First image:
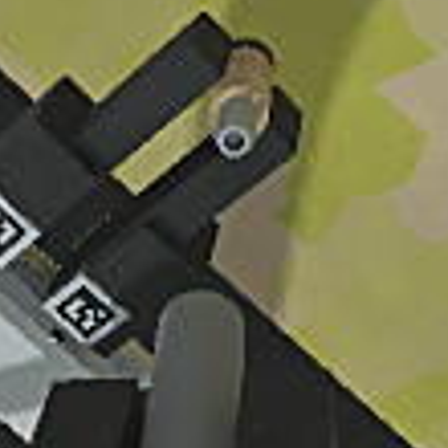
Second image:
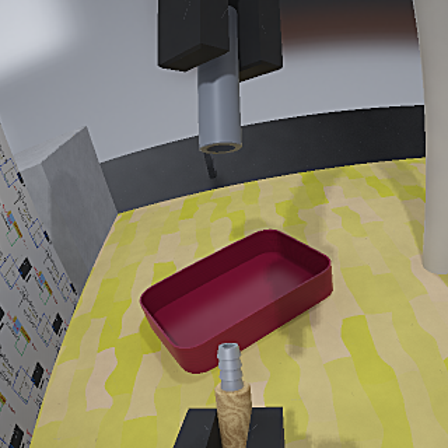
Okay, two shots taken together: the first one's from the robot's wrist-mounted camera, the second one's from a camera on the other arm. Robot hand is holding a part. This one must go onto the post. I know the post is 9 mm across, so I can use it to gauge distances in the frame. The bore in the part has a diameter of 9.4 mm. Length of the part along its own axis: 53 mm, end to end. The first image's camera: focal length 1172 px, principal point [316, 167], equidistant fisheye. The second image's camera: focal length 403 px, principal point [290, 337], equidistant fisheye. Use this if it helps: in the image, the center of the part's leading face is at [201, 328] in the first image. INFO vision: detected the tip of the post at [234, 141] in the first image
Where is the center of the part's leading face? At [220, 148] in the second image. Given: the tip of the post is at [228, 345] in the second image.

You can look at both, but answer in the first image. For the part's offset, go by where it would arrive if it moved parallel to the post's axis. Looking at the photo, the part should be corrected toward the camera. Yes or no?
Yes
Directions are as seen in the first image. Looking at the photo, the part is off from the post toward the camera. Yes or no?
No
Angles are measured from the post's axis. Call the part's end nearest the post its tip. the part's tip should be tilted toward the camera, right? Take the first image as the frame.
yes
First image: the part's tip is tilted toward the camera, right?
no
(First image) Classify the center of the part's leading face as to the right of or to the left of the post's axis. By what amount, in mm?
Left, 0.5 mm
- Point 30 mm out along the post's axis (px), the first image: [224, 201]
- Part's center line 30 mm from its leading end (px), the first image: [194, 426]
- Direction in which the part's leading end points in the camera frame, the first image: [-0.06, -0.32, 0.94]
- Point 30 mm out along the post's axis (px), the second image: [221, 263]
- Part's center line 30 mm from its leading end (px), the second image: [218, 68]
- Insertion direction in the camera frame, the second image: [0.04, 0.95, 0.31]
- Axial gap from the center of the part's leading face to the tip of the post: 68.7 mm
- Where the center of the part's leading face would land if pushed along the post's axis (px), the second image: [233, 349]
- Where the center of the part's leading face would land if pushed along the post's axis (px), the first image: [228, 161]
